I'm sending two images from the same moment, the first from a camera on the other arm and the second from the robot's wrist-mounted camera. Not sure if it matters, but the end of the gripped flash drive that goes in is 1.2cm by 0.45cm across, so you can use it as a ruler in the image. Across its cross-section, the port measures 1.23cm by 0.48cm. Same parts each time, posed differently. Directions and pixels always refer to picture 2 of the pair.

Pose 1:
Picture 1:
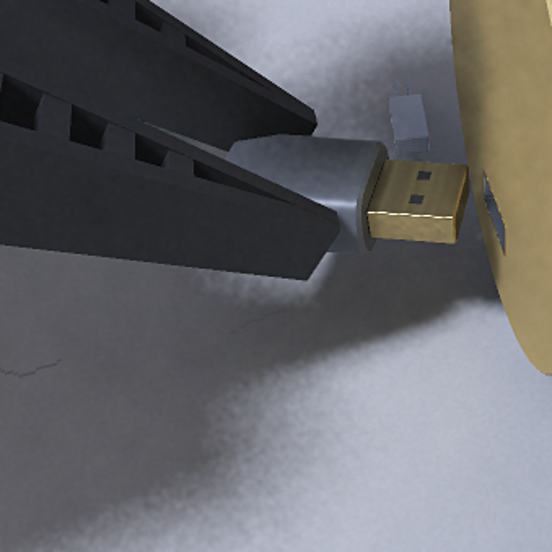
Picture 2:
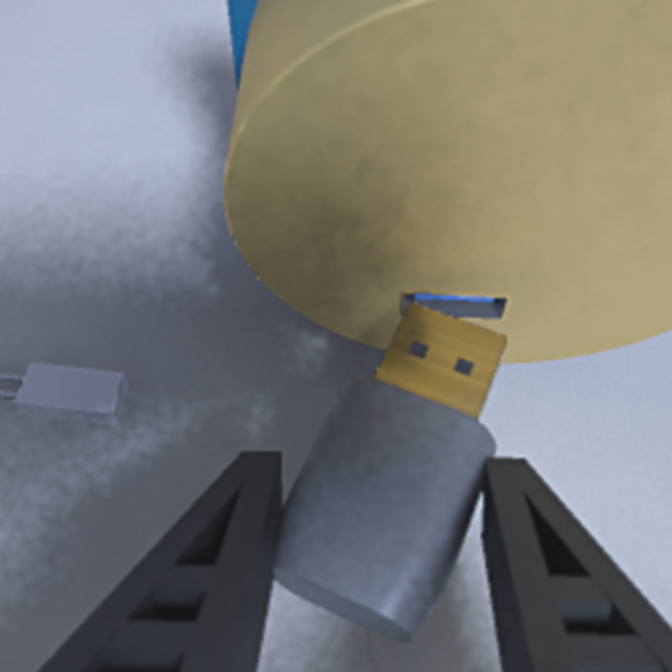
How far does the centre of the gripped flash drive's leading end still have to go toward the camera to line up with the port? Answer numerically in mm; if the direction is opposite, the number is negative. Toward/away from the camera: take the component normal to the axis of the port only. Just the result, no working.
-2.4
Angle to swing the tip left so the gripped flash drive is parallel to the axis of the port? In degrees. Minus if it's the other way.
22
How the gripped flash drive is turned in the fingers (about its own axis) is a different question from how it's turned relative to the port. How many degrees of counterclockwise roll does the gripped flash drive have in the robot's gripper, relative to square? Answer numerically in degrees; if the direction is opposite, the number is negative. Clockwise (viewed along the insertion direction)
0
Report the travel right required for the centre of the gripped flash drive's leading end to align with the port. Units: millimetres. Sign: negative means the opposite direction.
-0.3

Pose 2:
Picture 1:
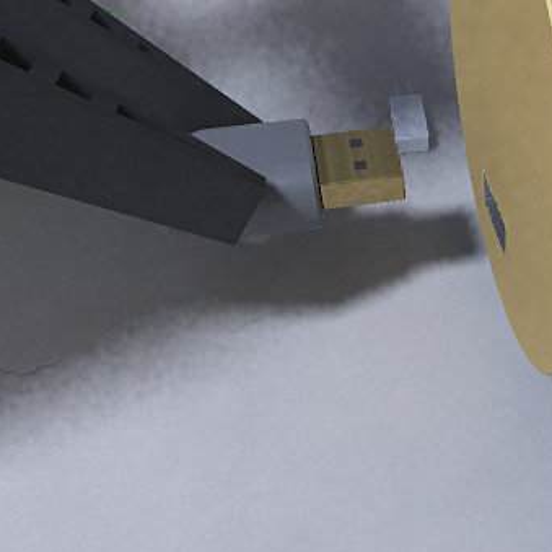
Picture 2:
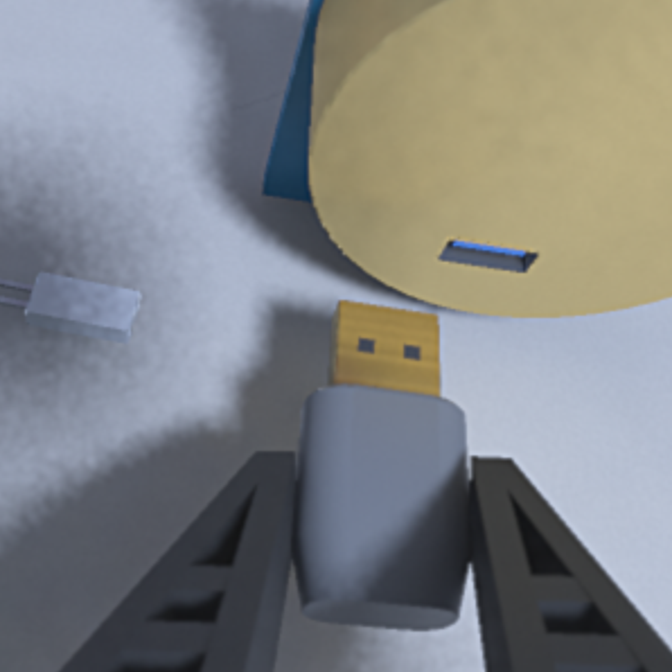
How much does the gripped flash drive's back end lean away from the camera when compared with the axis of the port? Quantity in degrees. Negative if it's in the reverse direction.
-2
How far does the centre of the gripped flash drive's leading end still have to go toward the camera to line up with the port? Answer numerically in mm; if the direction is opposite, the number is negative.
-5.0
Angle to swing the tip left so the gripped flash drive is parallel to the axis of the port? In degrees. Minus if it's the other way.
1
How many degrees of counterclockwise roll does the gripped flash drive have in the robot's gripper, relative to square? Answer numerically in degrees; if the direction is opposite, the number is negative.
-14
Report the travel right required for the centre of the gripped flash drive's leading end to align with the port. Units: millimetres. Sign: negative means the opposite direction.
13.1

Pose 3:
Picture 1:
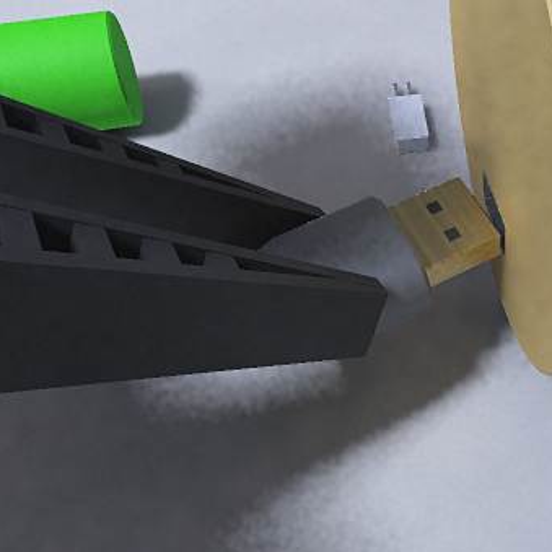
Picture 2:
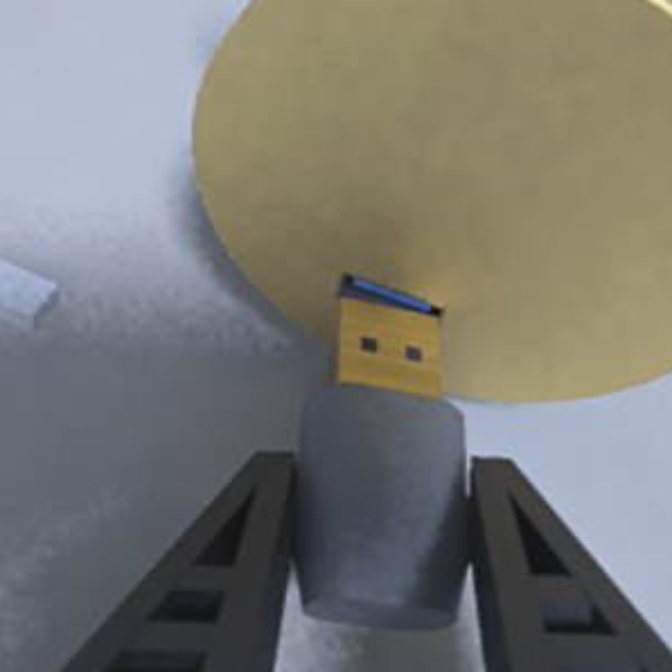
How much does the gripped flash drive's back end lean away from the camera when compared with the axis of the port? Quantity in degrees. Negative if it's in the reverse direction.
6
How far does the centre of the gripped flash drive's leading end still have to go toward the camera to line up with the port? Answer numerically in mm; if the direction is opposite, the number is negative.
0.0
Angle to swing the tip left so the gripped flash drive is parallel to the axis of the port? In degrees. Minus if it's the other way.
-15
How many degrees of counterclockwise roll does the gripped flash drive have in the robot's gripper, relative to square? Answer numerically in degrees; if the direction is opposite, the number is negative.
-20
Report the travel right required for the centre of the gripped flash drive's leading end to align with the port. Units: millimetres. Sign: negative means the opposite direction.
0.0
